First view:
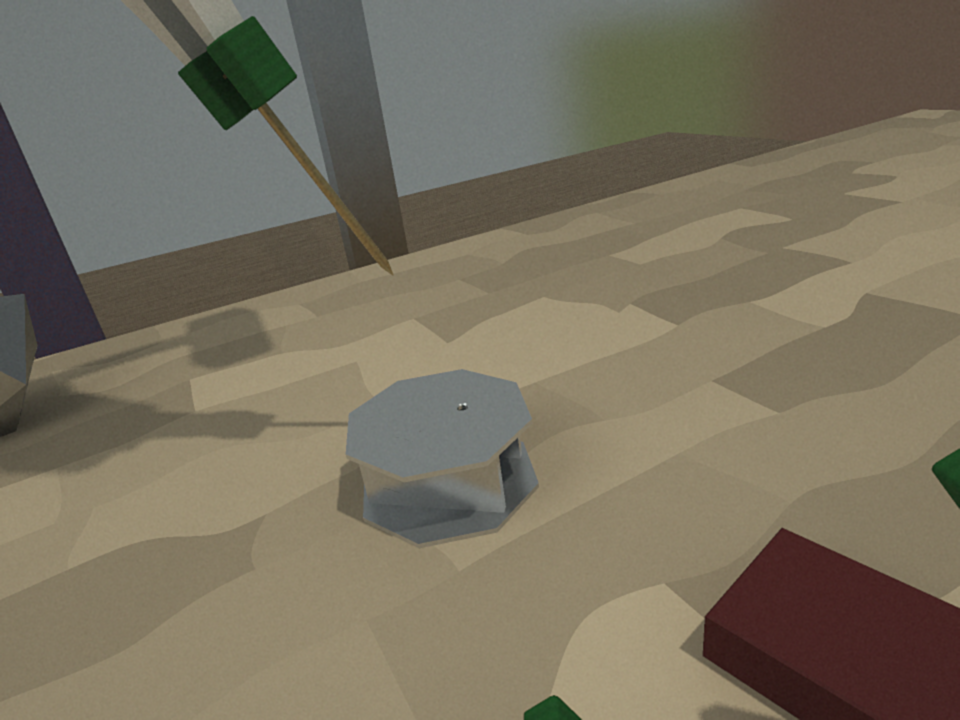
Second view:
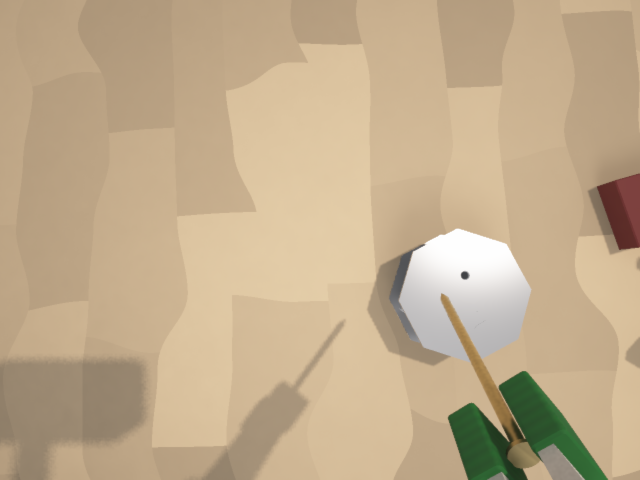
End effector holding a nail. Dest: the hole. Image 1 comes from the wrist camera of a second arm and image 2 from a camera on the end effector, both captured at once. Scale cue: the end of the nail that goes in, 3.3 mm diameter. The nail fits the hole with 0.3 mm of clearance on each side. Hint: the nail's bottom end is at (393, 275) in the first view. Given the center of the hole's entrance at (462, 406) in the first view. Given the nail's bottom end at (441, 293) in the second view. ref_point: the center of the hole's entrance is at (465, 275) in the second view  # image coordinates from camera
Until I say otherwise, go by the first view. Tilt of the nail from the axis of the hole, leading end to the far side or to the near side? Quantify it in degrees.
4 degrees to the far side
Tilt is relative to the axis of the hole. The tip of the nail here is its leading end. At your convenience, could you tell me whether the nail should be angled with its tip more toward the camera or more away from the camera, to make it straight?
Toward
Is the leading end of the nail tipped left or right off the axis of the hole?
right
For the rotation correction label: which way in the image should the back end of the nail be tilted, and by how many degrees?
Right, 25°
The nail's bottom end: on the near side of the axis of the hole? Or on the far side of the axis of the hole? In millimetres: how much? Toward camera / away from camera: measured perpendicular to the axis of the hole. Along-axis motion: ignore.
22.1 mm to the far side
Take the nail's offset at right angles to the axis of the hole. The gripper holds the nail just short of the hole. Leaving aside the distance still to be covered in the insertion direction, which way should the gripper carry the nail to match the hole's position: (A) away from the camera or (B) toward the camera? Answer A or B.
B
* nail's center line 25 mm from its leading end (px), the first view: (347, 216)
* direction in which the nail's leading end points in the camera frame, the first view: [0.52, 0.69, 0.50]
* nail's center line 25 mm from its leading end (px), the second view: (459, 327)
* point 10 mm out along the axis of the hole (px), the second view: (472, 274)
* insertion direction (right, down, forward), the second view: [-0.02, 0.10, 0.99]
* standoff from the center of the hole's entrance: 44.0 mm
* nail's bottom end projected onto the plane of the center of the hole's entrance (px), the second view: (414, 291)
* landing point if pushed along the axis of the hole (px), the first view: (415, 385)
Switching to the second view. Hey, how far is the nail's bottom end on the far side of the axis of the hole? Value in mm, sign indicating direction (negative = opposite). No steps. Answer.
-25.7
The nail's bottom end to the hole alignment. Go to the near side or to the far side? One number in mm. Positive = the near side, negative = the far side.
-25.7
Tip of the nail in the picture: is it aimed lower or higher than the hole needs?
higher
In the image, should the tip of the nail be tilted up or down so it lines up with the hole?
down
